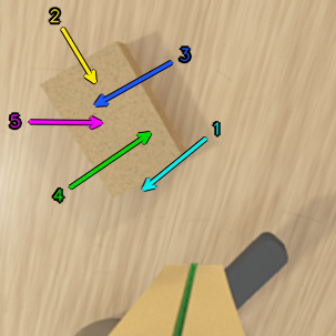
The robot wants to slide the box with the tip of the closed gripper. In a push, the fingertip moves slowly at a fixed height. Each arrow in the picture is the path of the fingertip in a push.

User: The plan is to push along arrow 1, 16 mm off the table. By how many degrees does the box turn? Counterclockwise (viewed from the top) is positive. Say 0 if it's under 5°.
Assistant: -36
